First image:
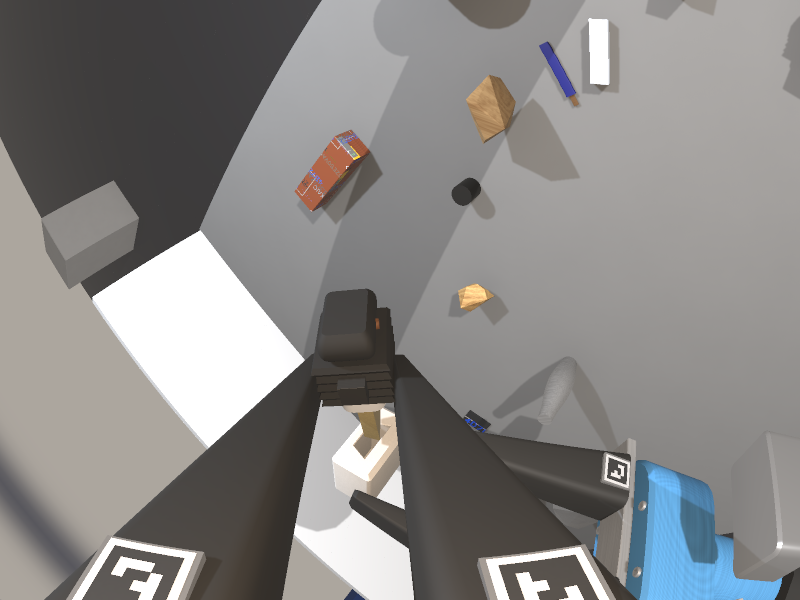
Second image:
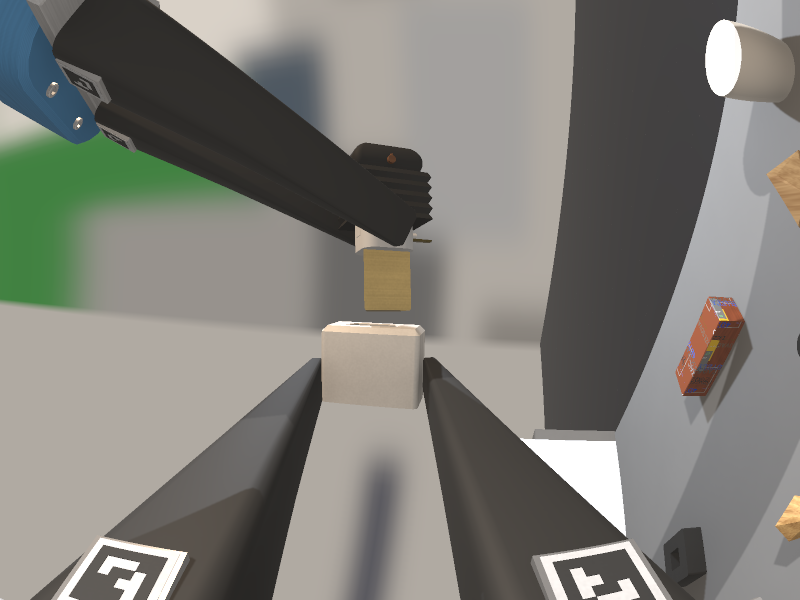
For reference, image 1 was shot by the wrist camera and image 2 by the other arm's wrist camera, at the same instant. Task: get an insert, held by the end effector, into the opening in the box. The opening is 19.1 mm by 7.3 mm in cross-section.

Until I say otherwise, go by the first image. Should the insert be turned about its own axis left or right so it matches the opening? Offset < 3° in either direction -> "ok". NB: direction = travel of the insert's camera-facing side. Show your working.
Across its tip, its midline runs from (365, 424) to (380, 423)
Matched to the opening, that would run from (366, 421) to (379, 426)
So it's rolled about 32° right
So: left
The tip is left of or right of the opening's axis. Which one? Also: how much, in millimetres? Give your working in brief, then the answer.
Tip at (372, 423), opening at (370, 437)
Gap along the axis ≈ 5.1 mm
Pushed straight in, it lands at (372, 430)
Its miss has a component of 1.9 px right
Scale that way ≈ 2.44 px/mm
Offset = 1.9 / 2.44 = 0.8 mm
So: right, 0.8 mm
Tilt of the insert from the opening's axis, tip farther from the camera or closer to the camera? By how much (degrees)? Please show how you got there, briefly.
Tip at (372, 423)
50 mm back along its center line: (351, 336)
If it were straight, that would be at (376, 336)
The difference has a component of 1.0 px farther from the camera
At about 2.19 px/mm, that's 1.0 / 2.19 = 0.5 mm
Its back end leans asin(0.5 / 50) = 1° that way, so its tip points closer to the camera
So: closer, 1°
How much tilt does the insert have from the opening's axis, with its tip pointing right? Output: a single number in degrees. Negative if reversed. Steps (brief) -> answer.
Tip at (372, 423)
50 mm back along its center line: (351, 336)
If it were straight, that would be at (376, 336)
The difference has a component of 24.8 px left
At about 3.09 px/mm, that's 24.8 / 3.09 = 8.0 mm
Its back end leans asin(8.0 / 50) = 9° that way, so its tip points right
So: +9
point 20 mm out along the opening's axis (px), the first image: (371, 409)
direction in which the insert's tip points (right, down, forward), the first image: [0.10, 0.76, 0.64]
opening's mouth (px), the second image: (374, 324)
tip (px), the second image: (385, 310)
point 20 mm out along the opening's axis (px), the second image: (376, 268)
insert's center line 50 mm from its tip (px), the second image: (382, 178)
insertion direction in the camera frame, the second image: [-0.03, 1.00, 0.05]
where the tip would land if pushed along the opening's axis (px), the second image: (384, 324)
